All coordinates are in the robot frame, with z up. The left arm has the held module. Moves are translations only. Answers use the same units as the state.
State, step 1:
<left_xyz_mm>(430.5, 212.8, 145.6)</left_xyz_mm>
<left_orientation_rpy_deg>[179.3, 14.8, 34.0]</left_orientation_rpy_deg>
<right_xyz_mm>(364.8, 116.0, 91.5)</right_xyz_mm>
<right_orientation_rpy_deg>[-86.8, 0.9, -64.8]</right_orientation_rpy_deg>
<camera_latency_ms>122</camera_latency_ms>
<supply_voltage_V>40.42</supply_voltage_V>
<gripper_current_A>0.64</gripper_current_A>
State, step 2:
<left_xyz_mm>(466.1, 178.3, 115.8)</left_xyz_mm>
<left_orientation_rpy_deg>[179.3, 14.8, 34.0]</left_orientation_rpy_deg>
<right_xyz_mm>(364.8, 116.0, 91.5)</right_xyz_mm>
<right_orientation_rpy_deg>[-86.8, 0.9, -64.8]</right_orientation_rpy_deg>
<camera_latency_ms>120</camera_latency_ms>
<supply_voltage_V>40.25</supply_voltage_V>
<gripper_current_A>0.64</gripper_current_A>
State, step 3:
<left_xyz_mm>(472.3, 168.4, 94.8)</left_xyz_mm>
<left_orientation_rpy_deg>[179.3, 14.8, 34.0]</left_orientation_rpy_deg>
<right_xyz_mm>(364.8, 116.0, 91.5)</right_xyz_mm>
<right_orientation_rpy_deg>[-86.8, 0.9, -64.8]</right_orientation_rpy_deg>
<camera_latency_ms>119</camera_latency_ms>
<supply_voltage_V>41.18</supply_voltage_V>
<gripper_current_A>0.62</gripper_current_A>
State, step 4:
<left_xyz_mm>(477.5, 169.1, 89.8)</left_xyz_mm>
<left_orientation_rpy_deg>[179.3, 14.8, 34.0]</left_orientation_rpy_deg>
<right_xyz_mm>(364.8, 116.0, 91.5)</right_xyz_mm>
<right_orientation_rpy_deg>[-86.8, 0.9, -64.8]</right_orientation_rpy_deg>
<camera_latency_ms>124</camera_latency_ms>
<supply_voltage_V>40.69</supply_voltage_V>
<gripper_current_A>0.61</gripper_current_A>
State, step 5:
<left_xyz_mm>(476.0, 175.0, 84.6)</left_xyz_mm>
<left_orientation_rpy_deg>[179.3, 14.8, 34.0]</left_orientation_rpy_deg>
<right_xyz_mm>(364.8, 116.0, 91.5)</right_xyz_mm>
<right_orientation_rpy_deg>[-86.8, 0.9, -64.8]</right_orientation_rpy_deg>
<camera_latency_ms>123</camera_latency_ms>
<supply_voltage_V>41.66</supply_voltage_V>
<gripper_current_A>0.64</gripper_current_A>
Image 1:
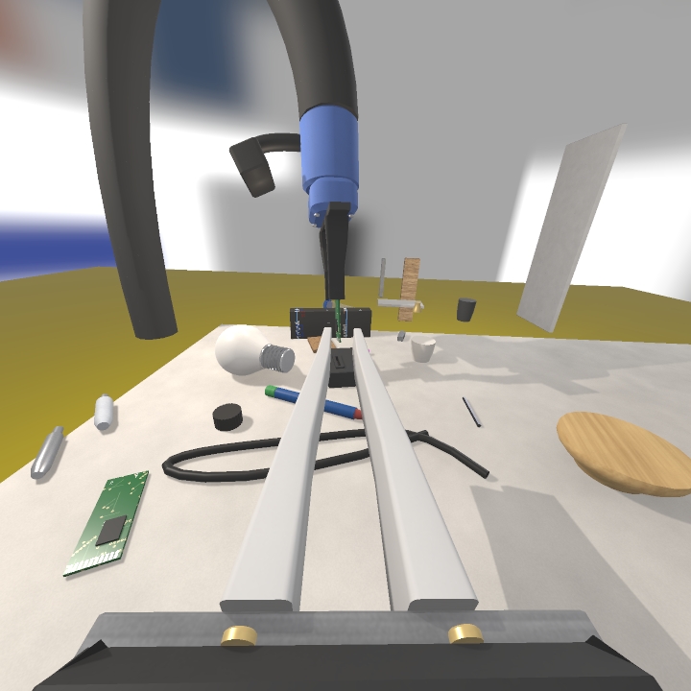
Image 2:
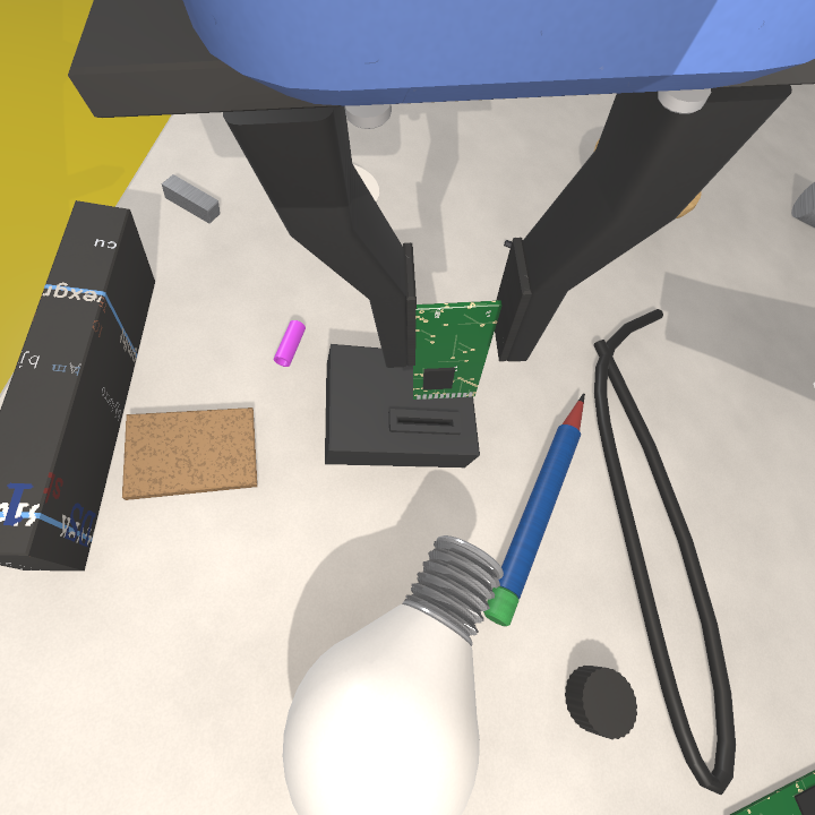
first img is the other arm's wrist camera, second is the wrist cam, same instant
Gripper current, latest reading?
0.64 A
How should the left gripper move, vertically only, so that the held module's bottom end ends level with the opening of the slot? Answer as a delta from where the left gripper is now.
(0.0, 0.0, -22.9)
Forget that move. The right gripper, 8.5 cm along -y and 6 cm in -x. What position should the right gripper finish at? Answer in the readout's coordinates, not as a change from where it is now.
(304.8, 31.0, 91.5)
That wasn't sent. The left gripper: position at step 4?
(477.5, 169.1, 89.8)
